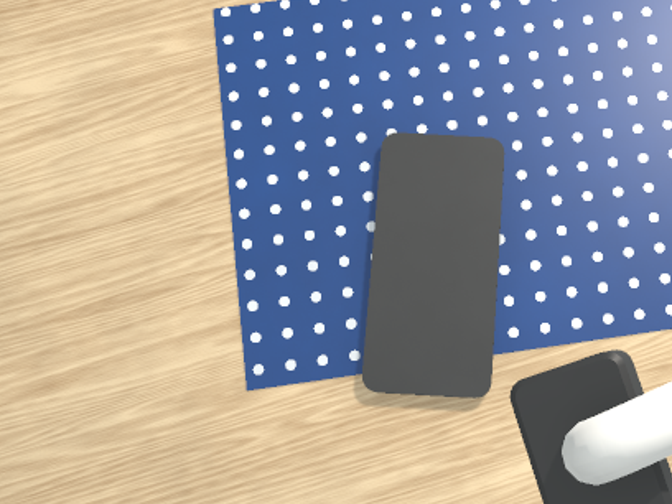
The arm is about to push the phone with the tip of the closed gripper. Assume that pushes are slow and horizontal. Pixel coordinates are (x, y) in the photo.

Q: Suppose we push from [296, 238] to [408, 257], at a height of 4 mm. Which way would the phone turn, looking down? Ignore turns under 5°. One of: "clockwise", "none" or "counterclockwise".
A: none
